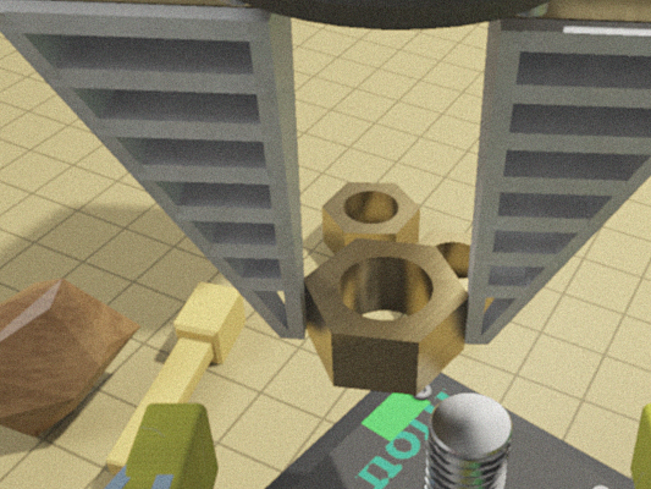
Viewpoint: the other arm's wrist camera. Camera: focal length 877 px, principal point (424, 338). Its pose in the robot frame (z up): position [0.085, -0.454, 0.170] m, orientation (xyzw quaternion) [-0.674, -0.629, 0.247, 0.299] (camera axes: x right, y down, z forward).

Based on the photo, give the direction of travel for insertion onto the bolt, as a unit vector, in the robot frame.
[0.00, 0.00, -1.00]
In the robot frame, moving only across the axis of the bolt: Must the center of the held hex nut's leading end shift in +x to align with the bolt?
Yes
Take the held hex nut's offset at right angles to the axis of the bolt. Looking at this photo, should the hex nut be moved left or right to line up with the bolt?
It should be moved right.
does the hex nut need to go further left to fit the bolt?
no
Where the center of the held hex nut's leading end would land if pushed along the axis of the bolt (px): (384, 370)
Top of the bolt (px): (471, 422)
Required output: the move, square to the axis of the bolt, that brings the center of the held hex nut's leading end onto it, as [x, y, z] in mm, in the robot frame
[14.0, 15.0, 0.0]
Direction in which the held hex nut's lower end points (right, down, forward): [-0.04, 0.71, 0.70]
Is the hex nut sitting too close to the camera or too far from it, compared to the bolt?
Too far
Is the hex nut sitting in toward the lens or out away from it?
out
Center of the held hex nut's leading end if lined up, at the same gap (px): (474, 394)
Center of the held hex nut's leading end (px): (385, 341)
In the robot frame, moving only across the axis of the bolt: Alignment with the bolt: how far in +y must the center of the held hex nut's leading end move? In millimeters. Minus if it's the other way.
15.0
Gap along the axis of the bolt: 7.7 mm
